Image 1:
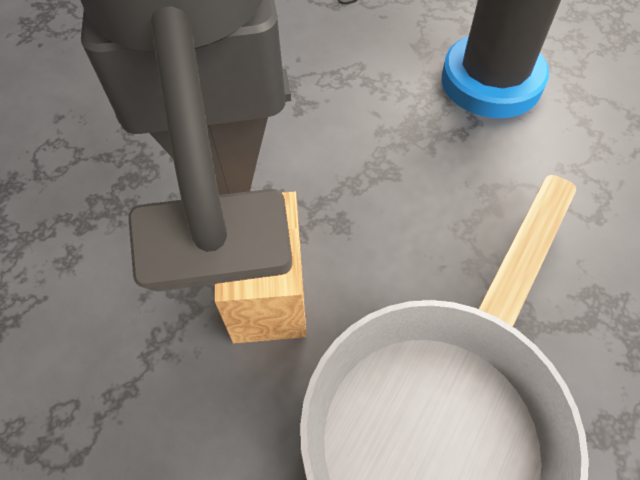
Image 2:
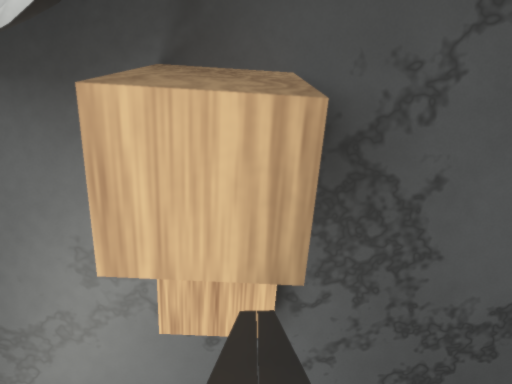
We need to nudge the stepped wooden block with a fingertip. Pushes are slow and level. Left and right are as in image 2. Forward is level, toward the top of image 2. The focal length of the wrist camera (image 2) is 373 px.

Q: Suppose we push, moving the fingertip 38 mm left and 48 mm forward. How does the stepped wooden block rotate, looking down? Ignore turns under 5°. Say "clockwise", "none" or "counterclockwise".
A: clockwise
